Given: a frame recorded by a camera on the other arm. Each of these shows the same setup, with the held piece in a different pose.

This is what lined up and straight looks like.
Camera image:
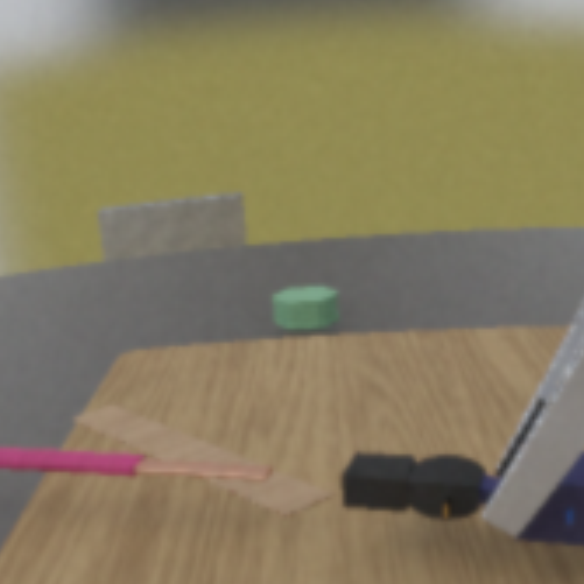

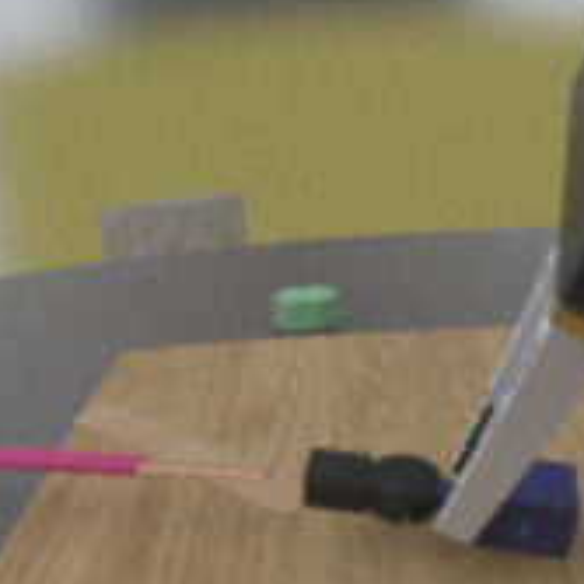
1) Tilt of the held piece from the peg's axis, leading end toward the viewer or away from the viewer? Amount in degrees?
toward, 10 degrees

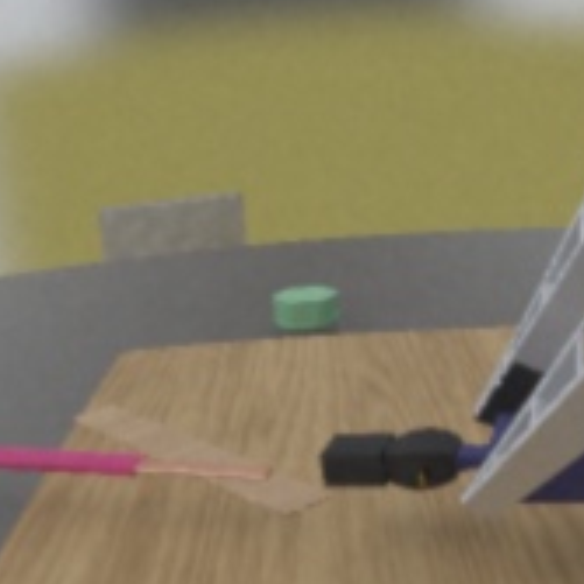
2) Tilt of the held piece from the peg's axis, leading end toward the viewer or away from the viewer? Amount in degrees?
away, 3 degrees

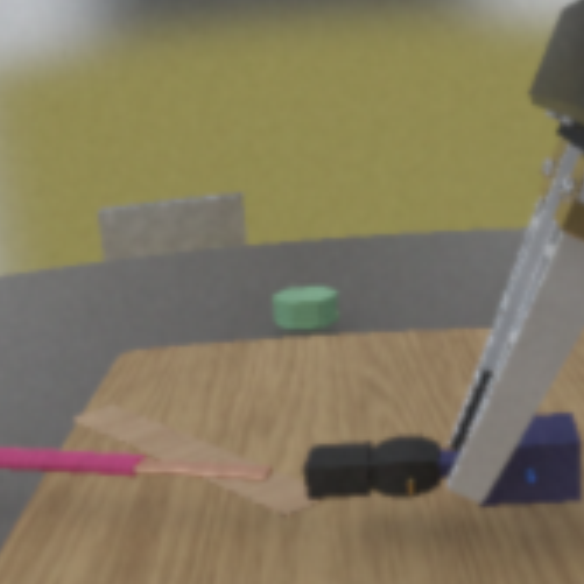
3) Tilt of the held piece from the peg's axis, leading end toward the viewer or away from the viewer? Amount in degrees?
toward, 5 degrees

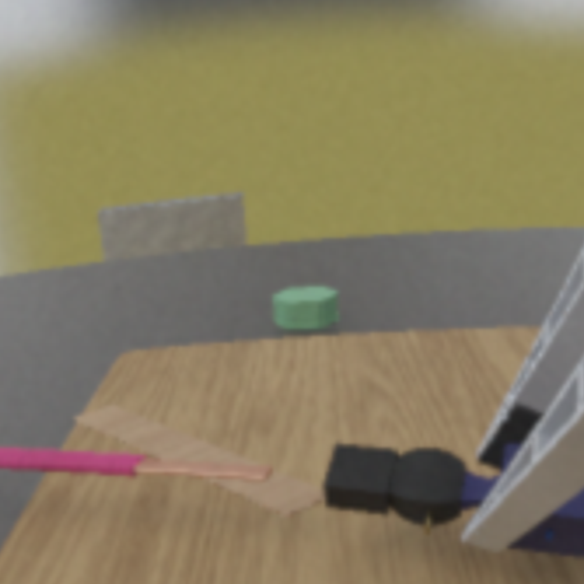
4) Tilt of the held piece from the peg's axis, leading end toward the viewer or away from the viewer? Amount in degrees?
toward, 2 degrees

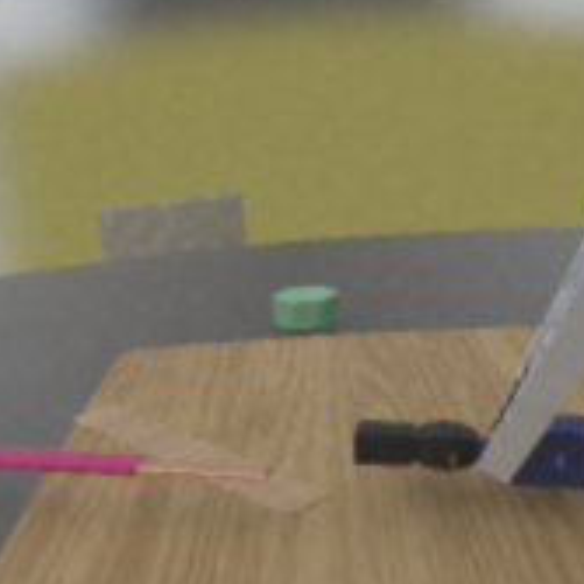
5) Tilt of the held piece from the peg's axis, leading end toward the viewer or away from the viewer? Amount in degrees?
toward, 9 degrees

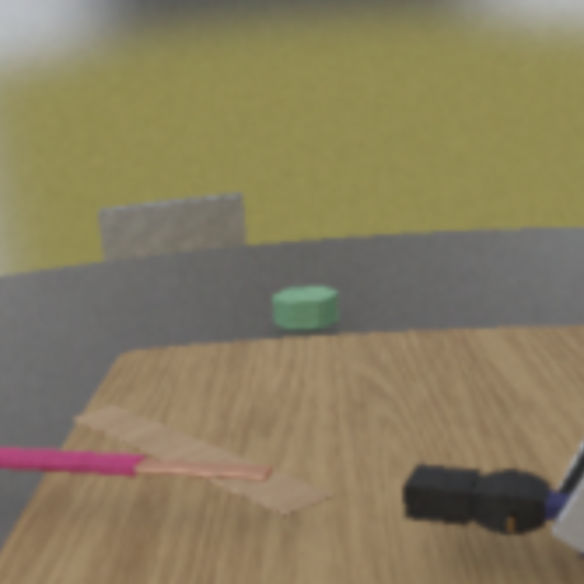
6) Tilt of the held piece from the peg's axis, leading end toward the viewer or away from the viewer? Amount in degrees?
away, 3 degrees

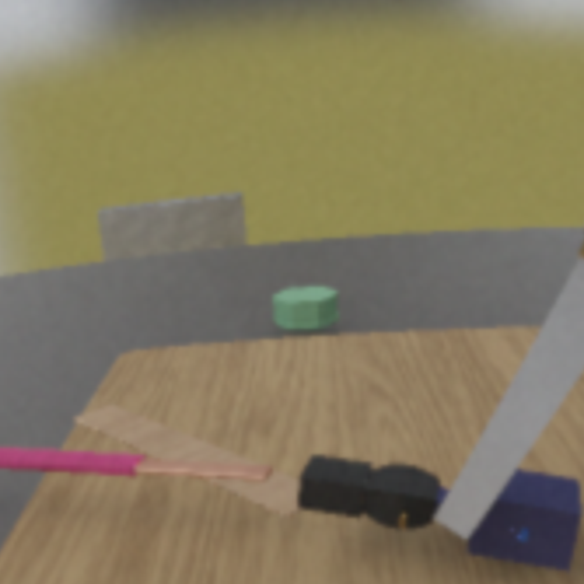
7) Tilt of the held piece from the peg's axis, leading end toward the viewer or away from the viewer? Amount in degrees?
toward, 7 degrees
